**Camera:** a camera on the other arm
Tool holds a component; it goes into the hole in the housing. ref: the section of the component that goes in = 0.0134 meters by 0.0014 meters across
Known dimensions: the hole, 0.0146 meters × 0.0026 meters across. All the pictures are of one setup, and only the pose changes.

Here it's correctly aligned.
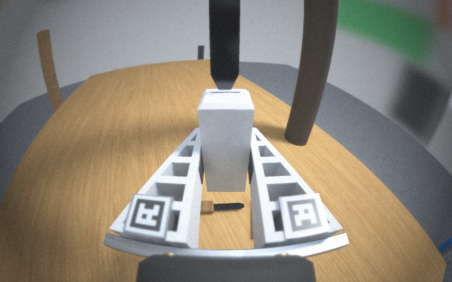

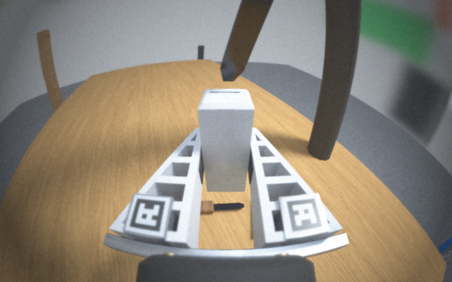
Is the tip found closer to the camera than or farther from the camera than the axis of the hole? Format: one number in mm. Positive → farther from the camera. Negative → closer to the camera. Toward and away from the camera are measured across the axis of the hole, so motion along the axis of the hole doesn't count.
11.4

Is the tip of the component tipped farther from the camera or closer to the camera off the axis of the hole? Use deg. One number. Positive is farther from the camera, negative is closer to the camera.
19.8
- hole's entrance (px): [224, 91]
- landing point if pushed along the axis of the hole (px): [228, 84]
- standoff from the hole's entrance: 2.2 mm

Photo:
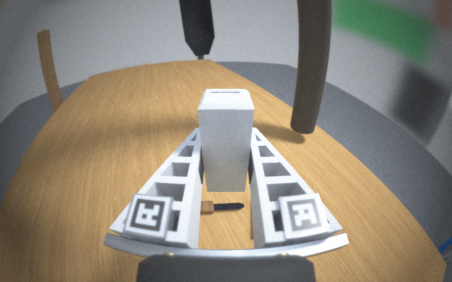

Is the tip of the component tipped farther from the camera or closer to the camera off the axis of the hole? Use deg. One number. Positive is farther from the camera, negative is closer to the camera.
0.6
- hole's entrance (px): [224, 91]
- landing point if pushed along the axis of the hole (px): [204, 92]
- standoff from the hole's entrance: 18.6 mm

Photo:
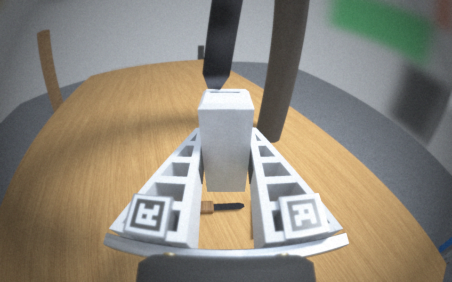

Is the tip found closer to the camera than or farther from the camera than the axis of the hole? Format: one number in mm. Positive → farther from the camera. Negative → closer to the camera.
2.6

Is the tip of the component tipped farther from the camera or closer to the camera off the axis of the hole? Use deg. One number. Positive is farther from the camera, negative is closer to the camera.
1.6
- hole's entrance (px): [224, 91]
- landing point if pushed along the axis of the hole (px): [214, 90]
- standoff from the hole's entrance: 0.6 mm

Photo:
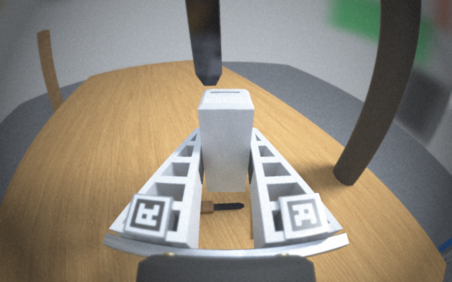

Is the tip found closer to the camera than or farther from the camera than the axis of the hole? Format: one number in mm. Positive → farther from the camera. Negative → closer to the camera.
7.2

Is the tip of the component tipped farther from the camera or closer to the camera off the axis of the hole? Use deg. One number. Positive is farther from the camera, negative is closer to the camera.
18.7
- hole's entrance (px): [224, 91]
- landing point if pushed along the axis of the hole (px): [210, 87]
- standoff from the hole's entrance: 1.1 mm

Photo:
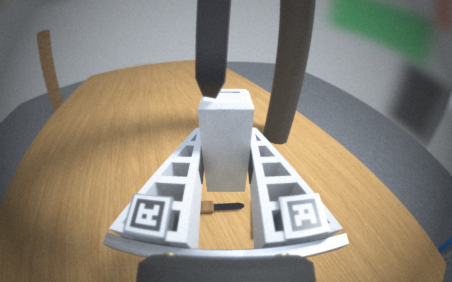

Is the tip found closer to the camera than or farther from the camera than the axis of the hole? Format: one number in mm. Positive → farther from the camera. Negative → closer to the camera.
-11.2

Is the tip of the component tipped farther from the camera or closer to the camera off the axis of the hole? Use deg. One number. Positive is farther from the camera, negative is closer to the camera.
-1.0
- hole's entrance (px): [224, 91]
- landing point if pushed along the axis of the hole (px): [209, 100]
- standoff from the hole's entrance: 1.6 mm

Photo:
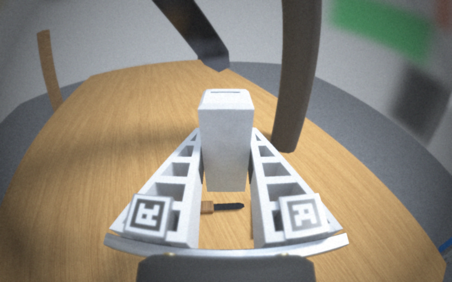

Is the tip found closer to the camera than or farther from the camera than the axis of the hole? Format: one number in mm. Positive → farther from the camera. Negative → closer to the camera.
4.8

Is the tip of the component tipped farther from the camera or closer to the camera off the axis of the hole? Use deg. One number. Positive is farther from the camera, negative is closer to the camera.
19.5
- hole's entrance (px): [224, 91]
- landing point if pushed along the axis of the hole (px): [224, 88]
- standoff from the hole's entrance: 10.4 mm
